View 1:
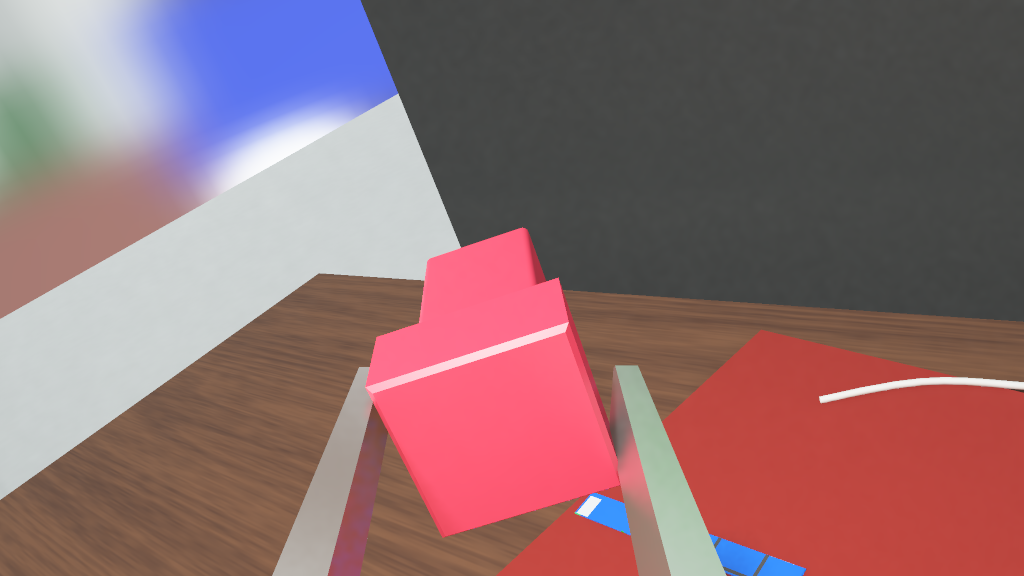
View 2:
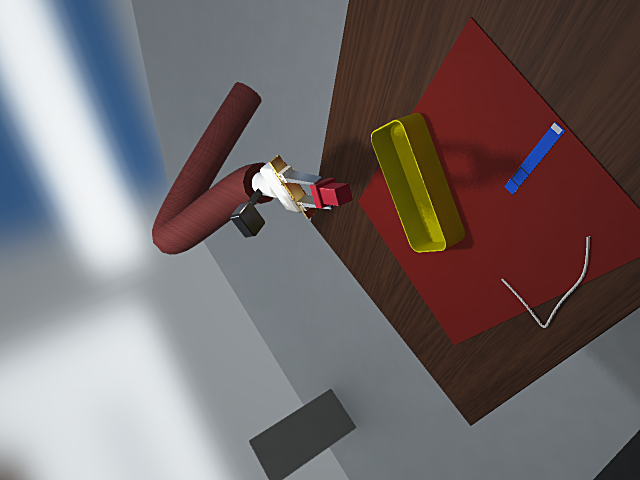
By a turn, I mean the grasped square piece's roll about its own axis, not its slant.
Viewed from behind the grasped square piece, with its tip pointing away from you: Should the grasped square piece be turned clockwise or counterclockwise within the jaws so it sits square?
Clockwise

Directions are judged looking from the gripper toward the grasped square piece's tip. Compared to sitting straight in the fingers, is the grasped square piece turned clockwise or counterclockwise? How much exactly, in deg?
19 deg counterclockwise

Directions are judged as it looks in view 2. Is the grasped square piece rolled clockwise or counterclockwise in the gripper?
Clockwise

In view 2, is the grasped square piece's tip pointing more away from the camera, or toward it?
Toward

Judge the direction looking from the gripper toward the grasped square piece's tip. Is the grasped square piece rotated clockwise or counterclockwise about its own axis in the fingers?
Counterclockwise
